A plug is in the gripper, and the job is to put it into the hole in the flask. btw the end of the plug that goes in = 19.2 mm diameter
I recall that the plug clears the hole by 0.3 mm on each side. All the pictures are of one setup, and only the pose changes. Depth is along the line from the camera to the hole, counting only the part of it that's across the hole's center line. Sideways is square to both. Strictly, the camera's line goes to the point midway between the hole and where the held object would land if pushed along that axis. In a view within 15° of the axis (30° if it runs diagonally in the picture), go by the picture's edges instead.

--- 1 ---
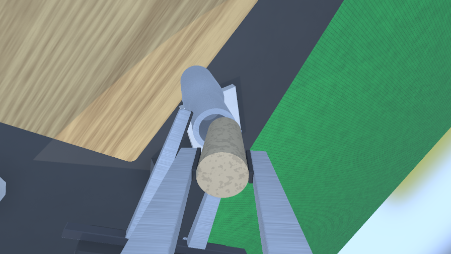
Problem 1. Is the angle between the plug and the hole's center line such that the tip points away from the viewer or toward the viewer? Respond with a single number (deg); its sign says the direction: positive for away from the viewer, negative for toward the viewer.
5
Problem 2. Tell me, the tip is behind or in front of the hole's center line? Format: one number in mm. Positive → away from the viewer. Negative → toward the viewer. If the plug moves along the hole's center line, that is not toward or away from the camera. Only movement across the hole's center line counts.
-3.6
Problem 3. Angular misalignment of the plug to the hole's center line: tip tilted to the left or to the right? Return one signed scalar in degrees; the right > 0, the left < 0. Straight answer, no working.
10
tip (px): (224, 132)
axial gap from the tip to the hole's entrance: 16.6 mm

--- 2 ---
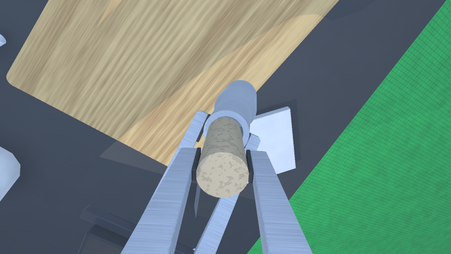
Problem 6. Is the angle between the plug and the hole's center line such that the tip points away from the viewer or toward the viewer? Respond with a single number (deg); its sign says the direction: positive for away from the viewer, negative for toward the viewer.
-3
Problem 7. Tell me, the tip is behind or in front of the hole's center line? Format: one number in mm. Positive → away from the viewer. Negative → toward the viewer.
-3.0
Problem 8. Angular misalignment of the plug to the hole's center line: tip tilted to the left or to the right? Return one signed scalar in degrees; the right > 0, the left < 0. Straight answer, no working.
-8
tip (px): (224, 132)
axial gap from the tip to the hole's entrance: 9.9 mm

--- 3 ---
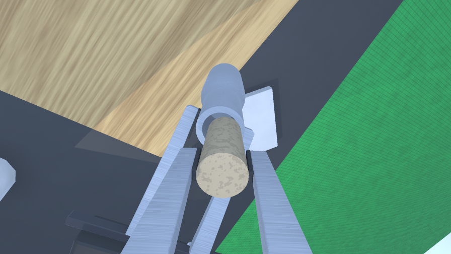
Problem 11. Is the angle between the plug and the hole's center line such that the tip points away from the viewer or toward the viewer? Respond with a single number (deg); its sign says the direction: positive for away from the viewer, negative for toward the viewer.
-1
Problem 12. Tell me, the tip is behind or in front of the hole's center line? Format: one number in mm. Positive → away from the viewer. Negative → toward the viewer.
0.3
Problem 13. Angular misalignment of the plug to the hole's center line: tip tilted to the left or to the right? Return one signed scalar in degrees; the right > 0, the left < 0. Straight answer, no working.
0
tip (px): (224, 132)
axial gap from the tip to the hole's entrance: 2.3 mm

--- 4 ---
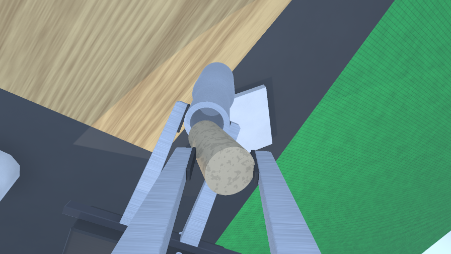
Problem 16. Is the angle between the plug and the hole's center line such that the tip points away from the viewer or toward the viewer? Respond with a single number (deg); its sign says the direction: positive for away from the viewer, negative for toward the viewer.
9
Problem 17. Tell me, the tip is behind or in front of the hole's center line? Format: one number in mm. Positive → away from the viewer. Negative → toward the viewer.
1.8
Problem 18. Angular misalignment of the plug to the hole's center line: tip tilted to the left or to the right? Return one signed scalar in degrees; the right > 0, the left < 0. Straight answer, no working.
-17
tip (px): (204, 136)
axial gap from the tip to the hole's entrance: 14.1 mm

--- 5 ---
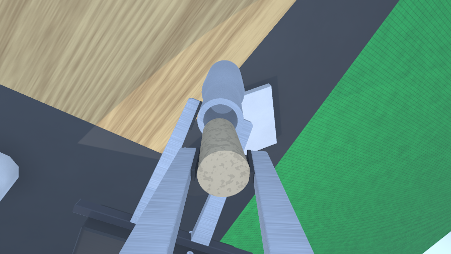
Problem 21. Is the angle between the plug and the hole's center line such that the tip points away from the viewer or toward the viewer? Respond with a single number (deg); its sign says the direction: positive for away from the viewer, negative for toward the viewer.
2
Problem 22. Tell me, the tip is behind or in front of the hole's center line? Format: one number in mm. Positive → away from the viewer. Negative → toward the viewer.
3.2
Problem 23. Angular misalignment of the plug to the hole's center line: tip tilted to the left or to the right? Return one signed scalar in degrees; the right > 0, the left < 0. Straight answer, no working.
-4
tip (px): (219, 134)
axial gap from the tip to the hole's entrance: 11.5 mm

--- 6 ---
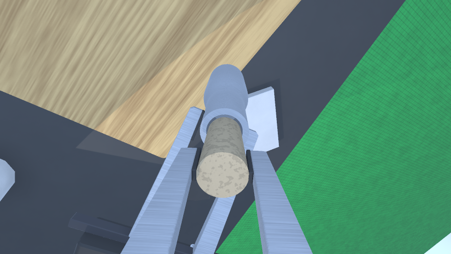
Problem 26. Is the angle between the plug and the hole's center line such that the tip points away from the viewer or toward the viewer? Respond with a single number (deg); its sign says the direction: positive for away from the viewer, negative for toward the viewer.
0
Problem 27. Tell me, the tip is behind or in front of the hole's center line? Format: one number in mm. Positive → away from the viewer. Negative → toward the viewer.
0.0
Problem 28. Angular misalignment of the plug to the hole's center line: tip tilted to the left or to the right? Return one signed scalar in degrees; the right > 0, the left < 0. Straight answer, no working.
0
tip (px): (224, 132)
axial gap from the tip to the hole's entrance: 1.4 mm

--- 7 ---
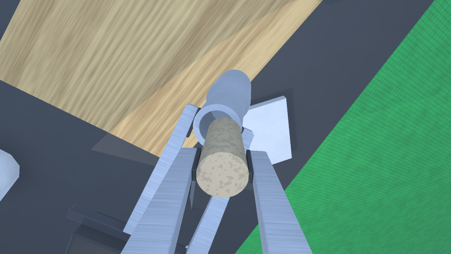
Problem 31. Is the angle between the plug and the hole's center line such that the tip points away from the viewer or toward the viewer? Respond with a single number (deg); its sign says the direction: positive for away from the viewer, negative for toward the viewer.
-1
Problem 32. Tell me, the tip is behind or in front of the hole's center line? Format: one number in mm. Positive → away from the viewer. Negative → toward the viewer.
0.5
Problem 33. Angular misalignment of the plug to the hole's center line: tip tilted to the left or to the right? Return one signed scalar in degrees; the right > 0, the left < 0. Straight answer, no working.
-6
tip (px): (224, 132)
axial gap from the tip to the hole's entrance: 1.6 mm
